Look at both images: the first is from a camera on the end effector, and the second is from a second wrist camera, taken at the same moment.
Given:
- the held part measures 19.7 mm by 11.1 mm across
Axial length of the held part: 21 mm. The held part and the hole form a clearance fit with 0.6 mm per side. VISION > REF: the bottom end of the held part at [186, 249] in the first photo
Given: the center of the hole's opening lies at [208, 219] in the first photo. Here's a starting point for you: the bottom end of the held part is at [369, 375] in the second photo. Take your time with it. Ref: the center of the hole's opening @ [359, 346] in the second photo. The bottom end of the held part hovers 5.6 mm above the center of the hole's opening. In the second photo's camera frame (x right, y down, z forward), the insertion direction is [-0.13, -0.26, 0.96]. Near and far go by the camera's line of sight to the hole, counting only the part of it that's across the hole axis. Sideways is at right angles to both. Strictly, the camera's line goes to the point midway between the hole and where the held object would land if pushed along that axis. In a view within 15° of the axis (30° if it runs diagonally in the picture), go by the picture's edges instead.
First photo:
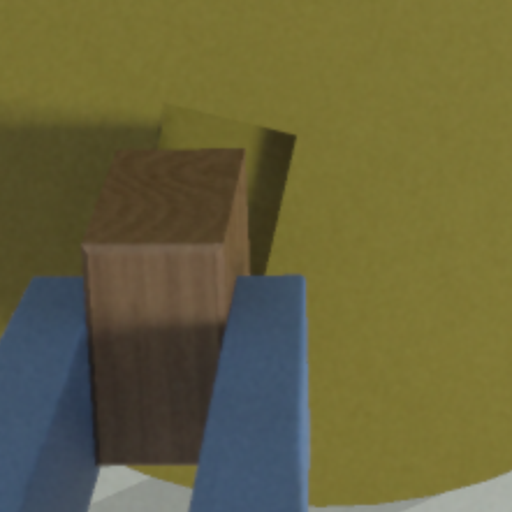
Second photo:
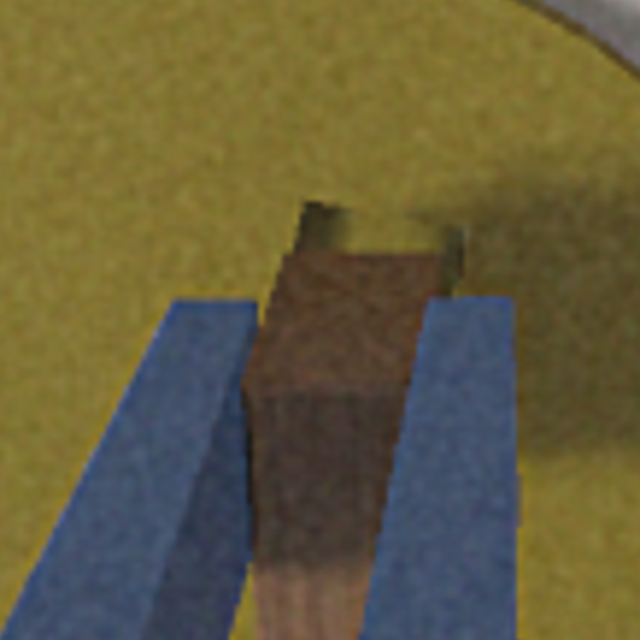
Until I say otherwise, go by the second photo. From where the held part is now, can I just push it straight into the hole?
Not yet. Swing the held part's tail end 5 degrees to the right and 4 degrees nearer to the camera, pivoting on its leading end. Roll it 13 degrees clockwise, as seen from its tail end. Move the held part 0.9 mm to the left. Then guide it straight in.

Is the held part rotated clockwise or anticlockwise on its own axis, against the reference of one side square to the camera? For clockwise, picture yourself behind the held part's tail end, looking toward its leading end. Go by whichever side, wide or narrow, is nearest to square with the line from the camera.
Anticlockwise
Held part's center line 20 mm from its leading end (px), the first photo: [158, 356]
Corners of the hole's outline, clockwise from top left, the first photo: [162, 102], [296, 135], [252, 331], [123, 300]
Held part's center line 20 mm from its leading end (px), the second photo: [335, 519]
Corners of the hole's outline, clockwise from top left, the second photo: [303, 199], [470, 229], [413, 489], [249, 462]
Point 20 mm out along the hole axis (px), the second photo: [351, 465]
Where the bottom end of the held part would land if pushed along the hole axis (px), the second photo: [371, 344]
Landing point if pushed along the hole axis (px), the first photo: [198, 220]
